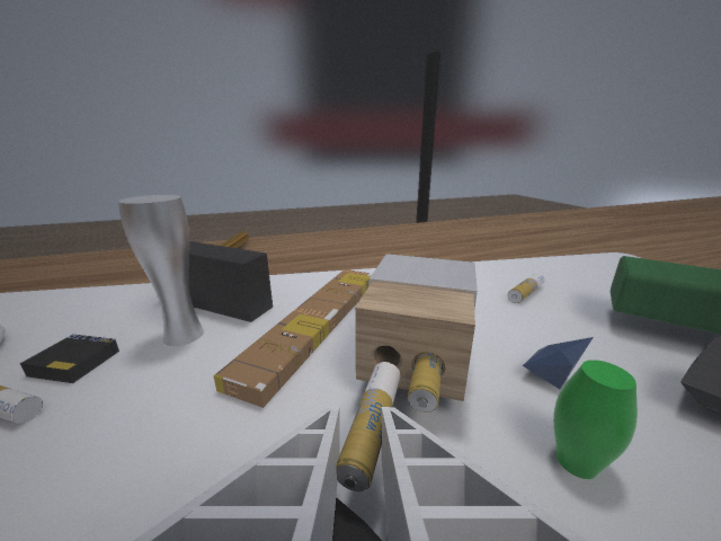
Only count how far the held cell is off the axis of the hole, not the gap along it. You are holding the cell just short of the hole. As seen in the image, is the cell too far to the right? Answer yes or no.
Yes
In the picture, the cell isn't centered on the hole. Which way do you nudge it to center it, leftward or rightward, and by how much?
Leftward, 2.2 mm
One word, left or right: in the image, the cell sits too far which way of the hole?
right
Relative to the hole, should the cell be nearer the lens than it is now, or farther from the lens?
Nearer
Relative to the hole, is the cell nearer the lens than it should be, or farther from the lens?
Farther
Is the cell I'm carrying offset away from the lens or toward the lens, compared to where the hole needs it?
It's offset away from the lens.
